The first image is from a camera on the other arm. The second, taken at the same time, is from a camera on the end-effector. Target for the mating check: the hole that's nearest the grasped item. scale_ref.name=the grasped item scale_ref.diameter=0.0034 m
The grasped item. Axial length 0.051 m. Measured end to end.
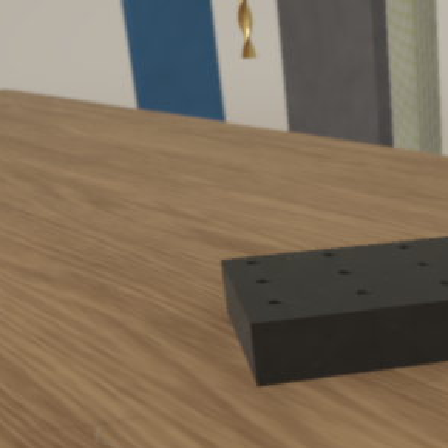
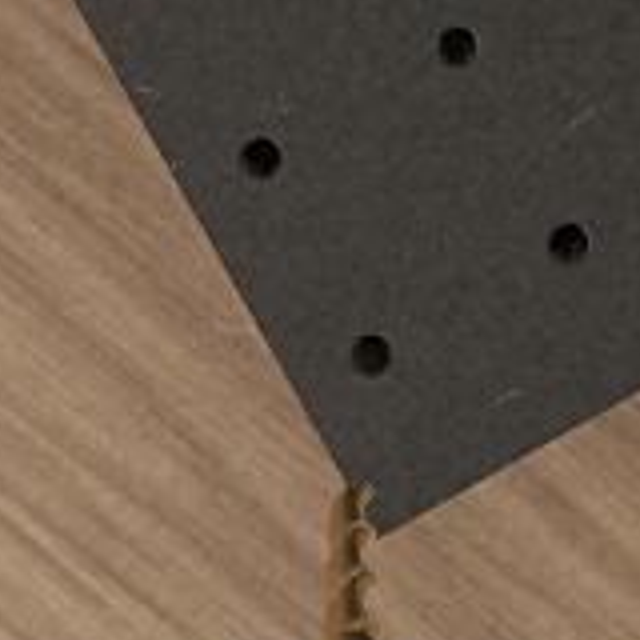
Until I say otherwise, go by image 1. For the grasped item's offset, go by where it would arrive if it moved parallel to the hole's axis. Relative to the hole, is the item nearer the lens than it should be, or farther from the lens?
Farther
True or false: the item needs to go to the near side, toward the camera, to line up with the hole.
True
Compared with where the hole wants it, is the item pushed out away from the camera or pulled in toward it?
Pushed out
